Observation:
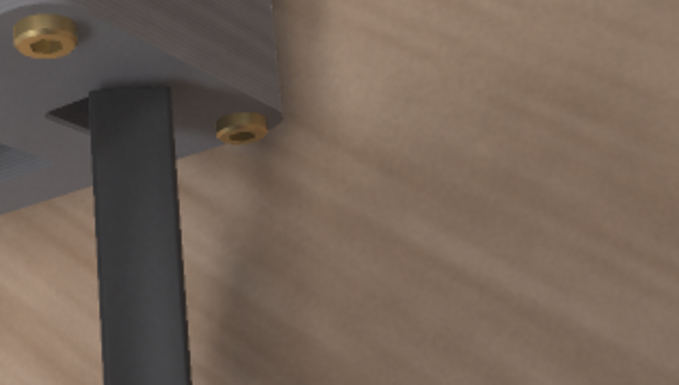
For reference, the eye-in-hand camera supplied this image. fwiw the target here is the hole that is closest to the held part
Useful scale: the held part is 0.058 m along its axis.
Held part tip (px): [130, 104]
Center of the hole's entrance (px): [105, 114]
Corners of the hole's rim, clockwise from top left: [43, 115], [111, 89], [166, 114], [99, 137]
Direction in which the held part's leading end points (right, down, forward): [-0.07, -0.97, 0.25]
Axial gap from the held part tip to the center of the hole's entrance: 0.1 cm
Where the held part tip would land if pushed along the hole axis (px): [129, 93]

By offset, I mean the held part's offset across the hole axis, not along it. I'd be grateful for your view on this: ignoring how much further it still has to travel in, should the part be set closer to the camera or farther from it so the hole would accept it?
farther

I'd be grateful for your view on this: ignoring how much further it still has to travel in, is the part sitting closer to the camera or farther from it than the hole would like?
closer

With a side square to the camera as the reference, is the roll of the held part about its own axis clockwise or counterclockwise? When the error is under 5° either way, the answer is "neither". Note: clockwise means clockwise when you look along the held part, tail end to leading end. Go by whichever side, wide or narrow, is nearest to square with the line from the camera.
neither

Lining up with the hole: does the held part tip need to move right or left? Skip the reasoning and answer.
Left

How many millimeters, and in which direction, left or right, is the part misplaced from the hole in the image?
3 mm, right

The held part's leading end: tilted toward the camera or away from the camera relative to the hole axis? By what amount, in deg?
Away, 3°
